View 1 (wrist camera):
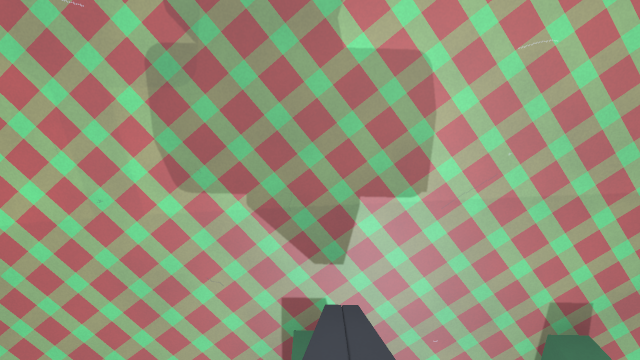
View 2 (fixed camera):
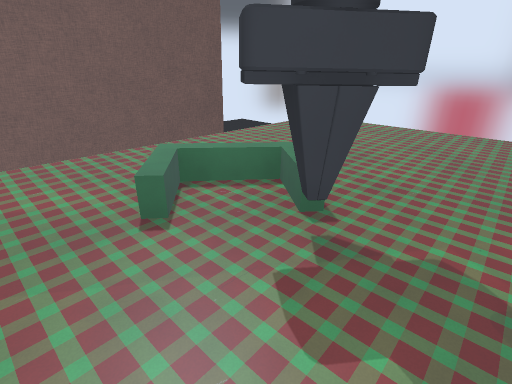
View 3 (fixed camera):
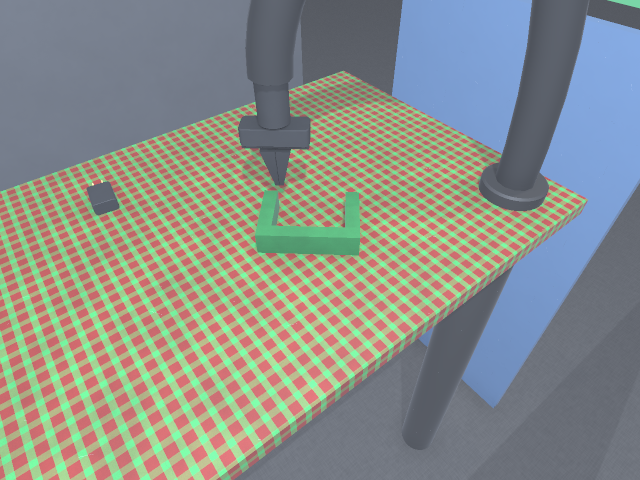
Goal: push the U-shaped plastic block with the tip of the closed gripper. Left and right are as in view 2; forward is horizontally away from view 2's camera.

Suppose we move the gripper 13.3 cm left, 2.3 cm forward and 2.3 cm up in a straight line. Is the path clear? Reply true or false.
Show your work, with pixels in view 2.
Path of the gripper's tip: [314, 196] to [102, 146]
Height above the table: 2.3 cm to 4.5 cm
Nothing is in the way.
Answer: true
